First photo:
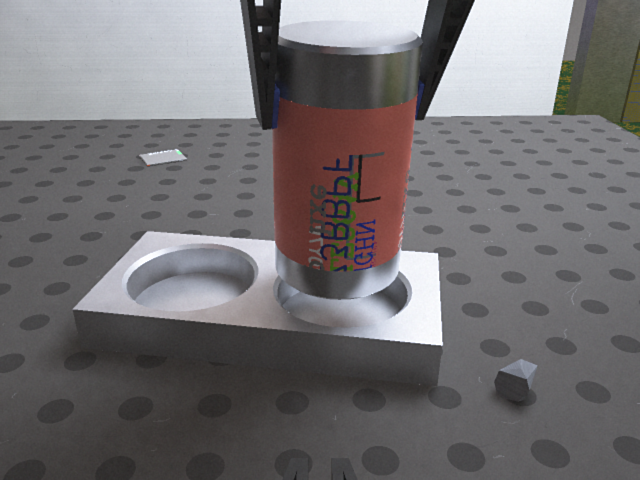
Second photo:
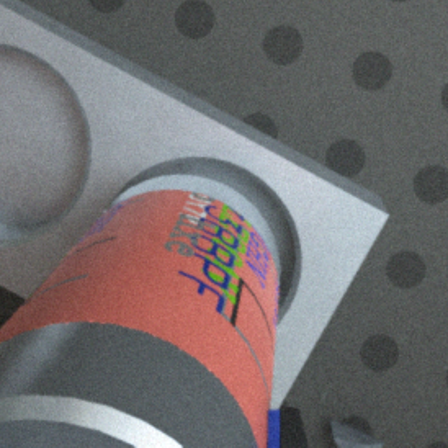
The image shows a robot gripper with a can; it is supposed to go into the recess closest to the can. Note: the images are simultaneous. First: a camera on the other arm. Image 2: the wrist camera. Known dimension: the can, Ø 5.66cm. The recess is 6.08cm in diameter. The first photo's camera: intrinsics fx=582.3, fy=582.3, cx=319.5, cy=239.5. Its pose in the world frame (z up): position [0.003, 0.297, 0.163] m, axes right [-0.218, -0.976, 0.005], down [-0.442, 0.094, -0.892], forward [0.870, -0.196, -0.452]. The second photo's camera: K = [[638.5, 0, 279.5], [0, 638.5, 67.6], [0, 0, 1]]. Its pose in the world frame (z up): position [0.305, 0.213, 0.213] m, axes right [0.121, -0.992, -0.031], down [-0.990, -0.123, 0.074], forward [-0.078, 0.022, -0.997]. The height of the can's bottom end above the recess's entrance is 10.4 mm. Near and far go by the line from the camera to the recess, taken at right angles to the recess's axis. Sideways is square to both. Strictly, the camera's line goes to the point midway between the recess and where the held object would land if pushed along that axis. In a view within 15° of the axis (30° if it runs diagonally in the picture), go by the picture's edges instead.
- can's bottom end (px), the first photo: [336, 266]
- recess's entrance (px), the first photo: [342, 286]
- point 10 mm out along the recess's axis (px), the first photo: [342, 268]
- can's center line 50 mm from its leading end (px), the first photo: [341, 165]
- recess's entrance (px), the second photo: [197, 259]
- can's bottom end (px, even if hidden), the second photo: [184, 266]
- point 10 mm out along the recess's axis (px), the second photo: [192, 272]
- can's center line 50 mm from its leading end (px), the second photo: [142, 366]
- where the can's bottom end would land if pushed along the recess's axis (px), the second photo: [190, 253]
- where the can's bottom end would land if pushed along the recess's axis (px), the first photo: [336, 285]

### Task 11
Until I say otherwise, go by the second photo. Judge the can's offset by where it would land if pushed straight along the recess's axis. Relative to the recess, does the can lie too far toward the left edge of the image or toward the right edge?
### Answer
It lies too far toward the left edge.

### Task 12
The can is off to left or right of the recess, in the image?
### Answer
Left

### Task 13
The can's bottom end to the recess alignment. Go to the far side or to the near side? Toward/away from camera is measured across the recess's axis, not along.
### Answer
far side

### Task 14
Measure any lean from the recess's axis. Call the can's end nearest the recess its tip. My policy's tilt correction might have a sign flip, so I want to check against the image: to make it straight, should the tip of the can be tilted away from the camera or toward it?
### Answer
The tip should be tilted away from the camera.

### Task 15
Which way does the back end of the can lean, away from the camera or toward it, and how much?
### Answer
Away from the camera, 2.8 degrees.
